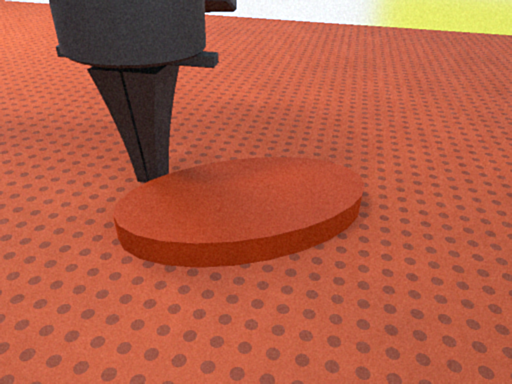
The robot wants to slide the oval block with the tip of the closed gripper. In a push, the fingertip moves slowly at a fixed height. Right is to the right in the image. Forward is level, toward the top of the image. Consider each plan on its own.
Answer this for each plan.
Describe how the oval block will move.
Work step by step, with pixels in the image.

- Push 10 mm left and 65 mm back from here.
Center of mass: (246, 204)
Path: (153, 178) to (105, 245)
Looking along the push, its line passes 63 mm right of the center of mass.
Pushing on the right turns it counterclockwise.
Answer: It slides, and turns counterclockwise by about 15° (seen from above).

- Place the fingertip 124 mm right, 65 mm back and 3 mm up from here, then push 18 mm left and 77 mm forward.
Center of mass: (246, 204)
Path: (373, 245) to (317, 168)
Looking along the push, its line passes 54 mm right of the center of mass.
Pushing on the right turns it counterclockwise.
Answer: It slides, and turns counterclockwise by about 35° (seen from above).

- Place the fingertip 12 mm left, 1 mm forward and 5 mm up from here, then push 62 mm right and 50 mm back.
Center of mass: (246, 204)
Path: (133, 171) to (227, 221)
Looking along the push, its line passes 22 mm right of the center of mass.
Pushing on the right turns it counterclockwise.
Answer: It slides, and turns counterclockwise by about 30° (seen from above).

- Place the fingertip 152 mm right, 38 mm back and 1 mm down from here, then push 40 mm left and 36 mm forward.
Center of mass: (246, 204)
Path: (411, 221) to (329, 184)
Looking along the push, its line passes 55 mm right of the center of mass.
Pushing on the right turns it counterclockwise.
Answer: It slides, and turns counterclockwise by about 15° (seen from above).

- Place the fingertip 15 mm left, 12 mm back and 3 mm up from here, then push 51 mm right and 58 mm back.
Center of mass: (246, 204)
Path: (123, 183) to (196, 248)
Looking along the push, its line passes 45 mm right of the center of mass.
Pushing on the right turns it counterclockwise.
Answer: It slides, and turns counterclockwise by about 40° (seen from above).
